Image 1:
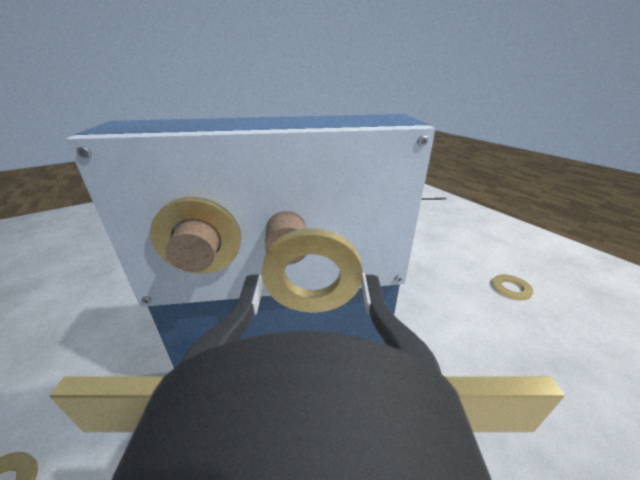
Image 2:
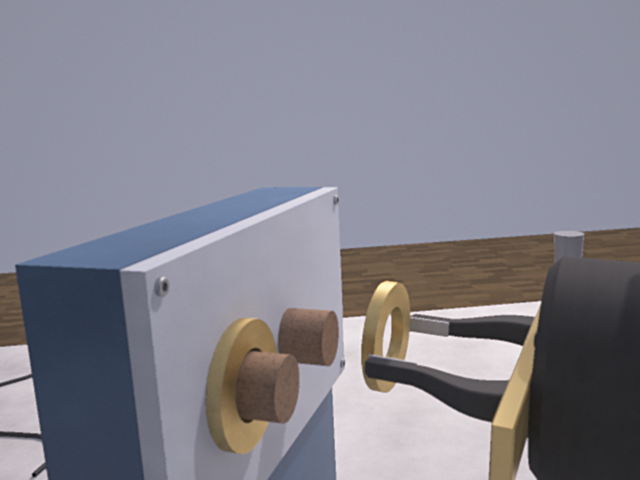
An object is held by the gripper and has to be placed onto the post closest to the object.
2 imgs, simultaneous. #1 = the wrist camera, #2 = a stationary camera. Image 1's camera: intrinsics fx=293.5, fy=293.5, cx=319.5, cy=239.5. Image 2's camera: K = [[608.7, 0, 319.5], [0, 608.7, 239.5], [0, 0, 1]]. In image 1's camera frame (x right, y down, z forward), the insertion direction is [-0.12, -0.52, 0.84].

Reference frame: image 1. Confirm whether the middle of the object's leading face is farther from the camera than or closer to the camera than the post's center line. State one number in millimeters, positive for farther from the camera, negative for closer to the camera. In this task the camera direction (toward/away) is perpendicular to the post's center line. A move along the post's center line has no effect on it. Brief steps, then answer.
Image 1: leading end at (312, 269), post at (287, 247)
Image 2: leading end at (381, 335), post at (330, 338)
Let g be the gap along the axis, d the offset away from image 1's camera, and s the offset to the right in image 1
s ≈ 10.3 mm
In image 1 it looks 10.5 mm out along the axis: 0.54 g + 0.84 d - 0.06 s = 10.5
In image 2 it looks 19.7 mm out along the axis: 0.95 g + 0.13 d + 0.27 s = 19.7
Solving: g = 17.5 mm, d = 2.0 mm
So: 2.0
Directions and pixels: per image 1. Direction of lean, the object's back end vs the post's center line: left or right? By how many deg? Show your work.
Leading end at (312, 269)
10 mm back along its center line: (311, 284)
If it were straight, that would be at (314, 284)
The difference has a component of 3.1 px left
At about 2.42 px/mm, that's 3.1 / 2.42 = 1.3 mm
Its back end leans asin(1.3 / 10) = 7° that way, so its leading end points right
So: Left, 7°
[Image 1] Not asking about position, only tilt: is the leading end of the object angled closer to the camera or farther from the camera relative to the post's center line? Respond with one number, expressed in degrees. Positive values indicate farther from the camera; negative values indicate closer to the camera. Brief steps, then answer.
If it were straight, the object would be seen about 38° from end-on
It's seen about 39° from end-on
Its back end leans 39 - 38 = 1° farther from the camera, so its leading end points closer to the camera
So: -1
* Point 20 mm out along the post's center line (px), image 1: (288, 272)
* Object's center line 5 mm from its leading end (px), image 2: (393, 337)
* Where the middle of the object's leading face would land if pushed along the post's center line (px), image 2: (338, 332)
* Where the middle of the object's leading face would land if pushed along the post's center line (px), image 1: (308, 247)
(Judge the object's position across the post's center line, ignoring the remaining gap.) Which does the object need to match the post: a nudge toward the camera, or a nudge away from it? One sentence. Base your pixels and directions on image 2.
It needs a nudge toward the camera.
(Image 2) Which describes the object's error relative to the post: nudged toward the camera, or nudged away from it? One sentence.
It's nudged away from the camera.
